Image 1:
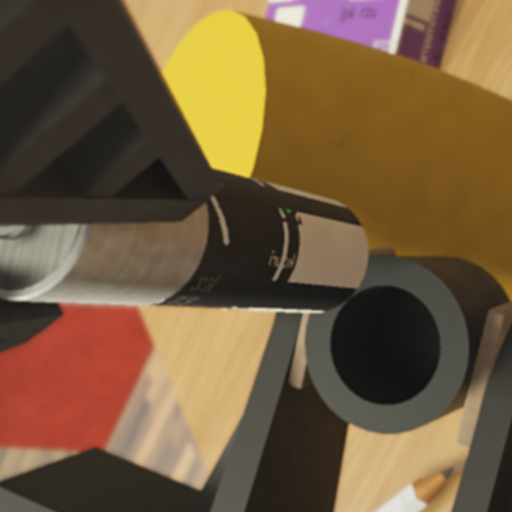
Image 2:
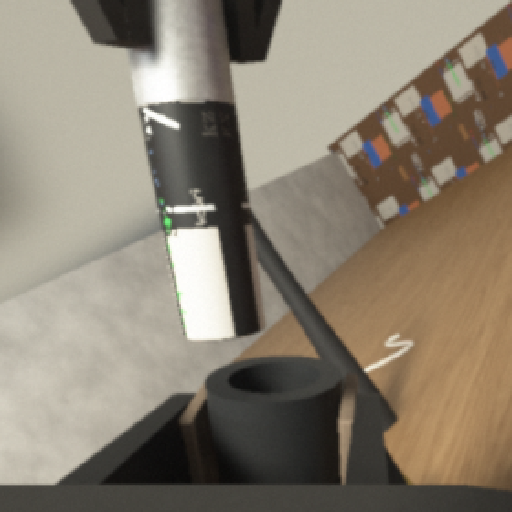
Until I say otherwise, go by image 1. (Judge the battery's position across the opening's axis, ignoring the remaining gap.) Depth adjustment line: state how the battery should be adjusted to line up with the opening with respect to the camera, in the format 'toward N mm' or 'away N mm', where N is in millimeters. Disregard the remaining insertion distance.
toward 6 mm

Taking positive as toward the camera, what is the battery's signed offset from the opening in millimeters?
-6 mm

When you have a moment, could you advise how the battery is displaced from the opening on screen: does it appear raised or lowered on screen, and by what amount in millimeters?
Raised, 12 mm

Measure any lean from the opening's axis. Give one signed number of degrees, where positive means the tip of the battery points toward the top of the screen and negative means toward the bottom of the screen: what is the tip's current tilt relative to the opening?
-4

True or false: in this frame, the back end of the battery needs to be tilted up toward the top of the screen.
False

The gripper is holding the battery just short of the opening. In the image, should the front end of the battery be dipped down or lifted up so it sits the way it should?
up
